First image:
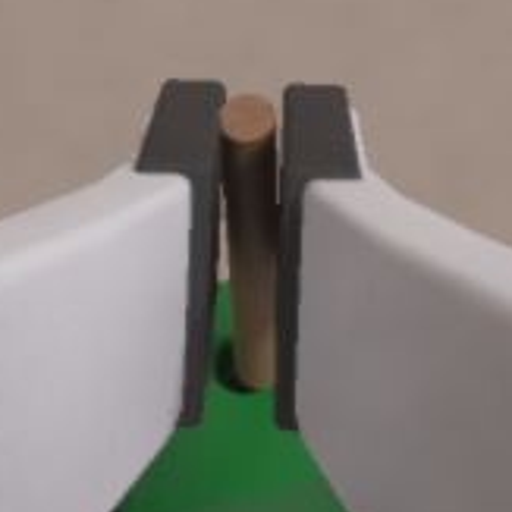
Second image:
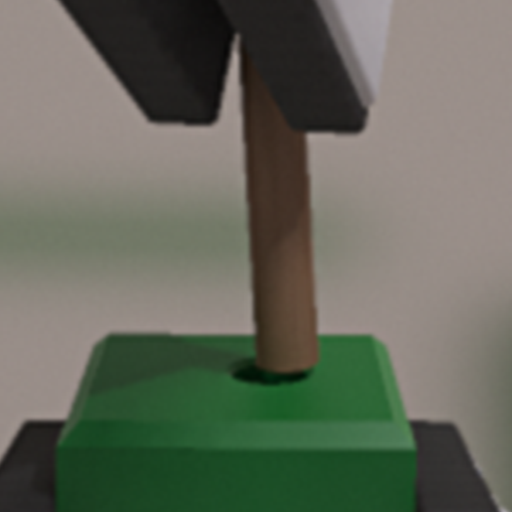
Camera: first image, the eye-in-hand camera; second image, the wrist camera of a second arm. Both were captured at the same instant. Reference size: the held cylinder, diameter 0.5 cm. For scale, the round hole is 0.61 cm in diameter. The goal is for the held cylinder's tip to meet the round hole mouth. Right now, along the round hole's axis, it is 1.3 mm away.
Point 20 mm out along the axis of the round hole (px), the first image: [246, 244]
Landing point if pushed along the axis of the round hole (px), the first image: [259, 372]
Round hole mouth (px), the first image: [243, 363]

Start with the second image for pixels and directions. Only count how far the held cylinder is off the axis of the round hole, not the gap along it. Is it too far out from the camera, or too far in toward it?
Too far in toward the camera, 1 mm.

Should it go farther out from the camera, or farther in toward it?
Farther out from the camera, 1 mm.
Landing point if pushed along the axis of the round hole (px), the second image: [287, 376]
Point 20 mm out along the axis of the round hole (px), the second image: [272, 121]
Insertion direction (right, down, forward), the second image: [-0.01, 1.00, 0.09]
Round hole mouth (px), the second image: [270, 370]
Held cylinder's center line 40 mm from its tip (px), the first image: [247, 123]

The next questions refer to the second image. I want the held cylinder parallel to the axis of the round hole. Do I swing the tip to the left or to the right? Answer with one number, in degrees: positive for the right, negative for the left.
-4

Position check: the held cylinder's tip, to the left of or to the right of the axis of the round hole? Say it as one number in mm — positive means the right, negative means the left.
1

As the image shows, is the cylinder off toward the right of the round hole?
Yes
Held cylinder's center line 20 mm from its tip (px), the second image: [273, 110]
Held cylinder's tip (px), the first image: [259, 365]
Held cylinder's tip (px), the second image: [287, 360]

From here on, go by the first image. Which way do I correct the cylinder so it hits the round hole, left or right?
left
